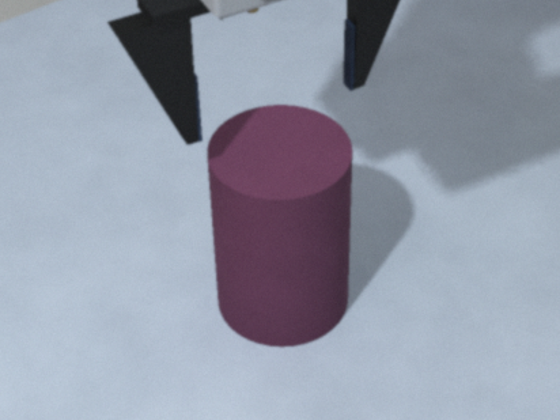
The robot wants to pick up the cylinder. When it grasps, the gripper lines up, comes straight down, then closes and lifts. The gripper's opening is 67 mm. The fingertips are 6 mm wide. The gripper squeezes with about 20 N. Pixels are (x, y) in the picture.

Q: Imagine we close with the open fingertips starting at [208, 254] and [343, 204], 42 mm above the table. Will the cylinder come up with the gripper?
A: Yes
